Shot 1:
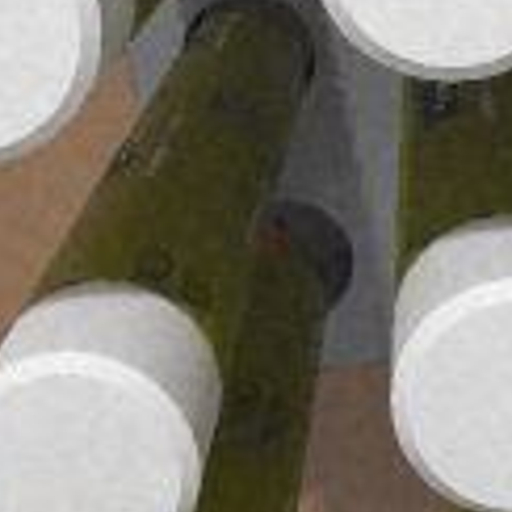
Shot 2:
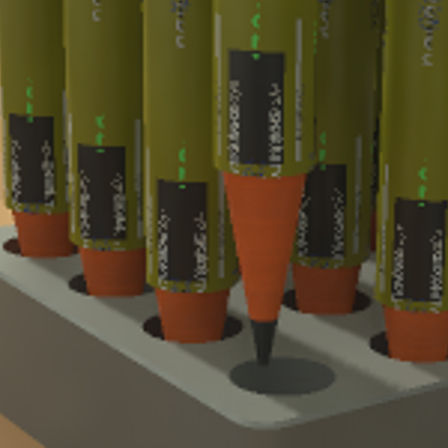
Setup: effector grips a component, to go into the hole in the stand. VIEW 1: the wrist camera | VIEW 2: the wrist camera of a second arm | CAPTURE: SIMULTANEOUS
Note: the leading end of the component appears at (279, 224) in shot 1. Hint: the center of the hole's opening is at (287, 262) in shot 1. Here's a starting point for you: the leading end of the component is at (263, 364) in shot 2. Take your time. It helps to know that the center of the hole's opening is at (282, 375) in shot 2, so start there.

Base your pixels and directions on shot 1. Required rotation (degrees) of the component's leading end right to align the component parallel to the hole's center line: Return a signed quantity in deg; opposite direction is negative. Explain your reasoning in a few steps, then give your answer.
Leading end at (279, 224)
50 mm back along its center line: (243, 363)
If it were straight, that would be at (245, 366)
The difference has a component of 2.8 px left
At about 9.96 px/mm, that's 2.8 / 9.96 = 0.3 mm
Its back end leans asin(0.3 / 50) = 0° that way
Answer: 0

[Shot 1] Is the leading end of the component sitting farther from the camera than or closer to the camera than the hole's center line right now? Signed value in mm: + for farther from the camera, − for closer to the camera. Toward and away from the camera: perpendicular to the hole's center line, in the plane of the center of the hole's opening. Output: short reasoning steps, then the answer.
Shot 1: leading end at (279, 224), hole at (287, 262)
Shot 2: leading end at (263, 364), hole at (282, 375)
Let g be the gap along the axis, d the offset away from shot 1's camera, and s the offset to the right in shot 1
s ≈ -2.1 mm
In shot 1 it looks -4.6 mm out along the axis: 0.31 g + 0.95 d + 0.01 s = -4.6
In shot 2 it looks 1.7 mm out along the axis: 0.93 g - 0.36 d + 0.07 s = 1.7
Solving: g = 0.1 mm, d = -4.9 mm
Answer: -4.9

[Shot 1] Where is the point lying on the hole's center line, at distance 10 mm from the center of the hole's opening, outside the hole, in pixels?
(282, 288)

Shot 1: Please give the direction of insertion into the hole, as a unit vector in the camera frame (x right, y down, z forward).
[0.00, -0.51, 0.86]

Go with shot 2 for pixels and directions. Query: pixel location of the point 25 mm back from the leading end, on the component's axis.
(264, 211)

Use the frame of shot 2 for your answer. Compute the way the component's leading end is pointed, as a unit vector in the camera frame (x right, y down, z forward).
[-0.05, 0.94, 0.33]

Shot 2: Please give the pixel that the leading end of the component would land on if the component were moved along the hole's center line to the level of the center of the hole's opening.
(263, 365)

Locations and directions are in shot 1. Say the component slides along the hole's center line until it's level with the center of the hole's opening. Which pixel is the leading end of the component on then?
(279, 224)

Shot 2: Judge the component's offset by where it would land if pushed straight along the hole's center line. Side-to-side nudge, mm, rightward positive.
3.0 mm
